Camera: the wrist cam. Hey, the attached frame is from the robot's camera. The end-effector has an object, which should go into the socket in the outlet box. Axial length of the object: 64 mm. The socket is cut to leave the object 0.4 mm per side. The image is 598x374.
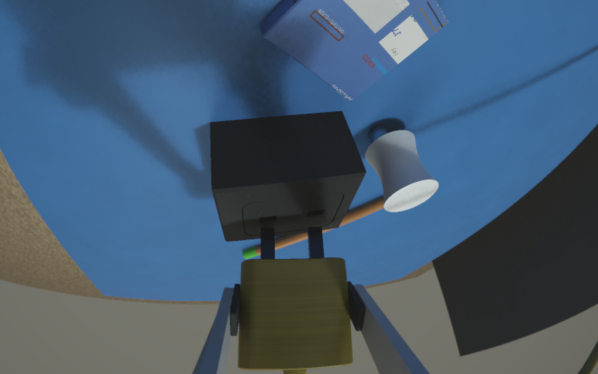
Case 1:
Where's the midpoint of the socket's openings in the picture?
(291, 216)

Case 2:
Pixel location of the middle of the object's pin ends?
(291, 228)

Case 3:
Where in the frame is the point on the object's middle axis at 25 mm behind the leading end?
(292, 280)

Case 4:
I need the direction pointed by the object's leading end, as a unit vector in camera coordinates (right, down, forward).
[0.01, -0.77, 0.64]

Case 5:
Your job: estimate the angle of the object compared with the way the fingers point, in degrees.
50

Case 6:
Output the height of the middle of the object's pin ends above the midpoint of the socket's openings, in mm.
3.0

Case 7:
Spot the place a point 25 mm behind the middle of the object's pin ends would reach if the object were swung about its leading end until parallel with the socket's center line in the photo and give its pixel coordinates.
(300, 279)

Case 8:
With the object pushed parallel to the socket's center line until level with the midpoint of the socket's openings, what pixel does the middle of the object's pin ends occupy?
(290, 223)

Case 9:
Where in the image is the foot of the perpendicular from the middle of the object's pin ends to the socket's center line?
(293, 222)

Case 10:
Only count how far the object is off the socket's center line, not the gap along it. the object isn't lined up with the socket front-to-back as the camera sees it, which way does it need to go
forward, toward the camera

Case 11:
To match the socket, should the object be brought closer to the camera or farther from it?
Closer

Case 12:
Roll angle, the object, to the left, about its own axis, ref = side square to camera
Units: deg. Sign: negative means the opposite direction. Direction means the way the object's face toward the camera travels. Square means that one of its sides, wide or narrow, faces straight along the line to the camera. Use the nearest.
-6

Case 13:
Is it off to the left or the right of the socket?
left

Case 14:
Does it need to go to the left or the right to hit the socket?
right

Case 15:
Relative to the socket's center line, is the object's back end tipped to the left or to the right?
Left

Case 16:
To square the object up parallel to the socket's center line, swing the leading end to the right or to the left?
Left
